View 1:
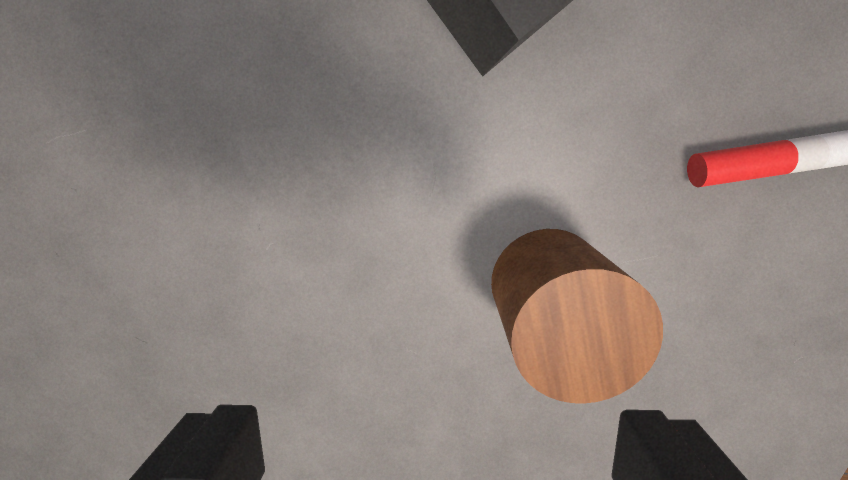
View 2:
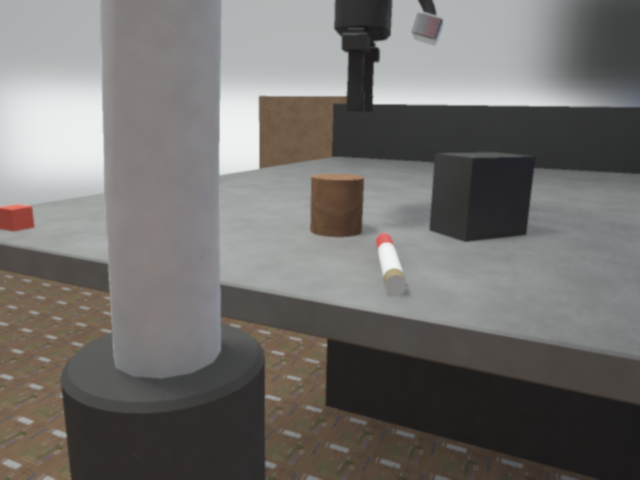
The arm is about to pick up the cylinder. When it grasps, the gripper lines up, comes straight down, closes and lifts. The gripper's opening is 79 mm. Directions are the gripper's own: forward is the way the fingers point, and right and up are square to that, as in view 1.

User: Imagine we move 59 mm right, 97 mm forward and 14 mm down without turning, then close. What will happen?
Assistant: It's held firmly, and lifts cleanly.
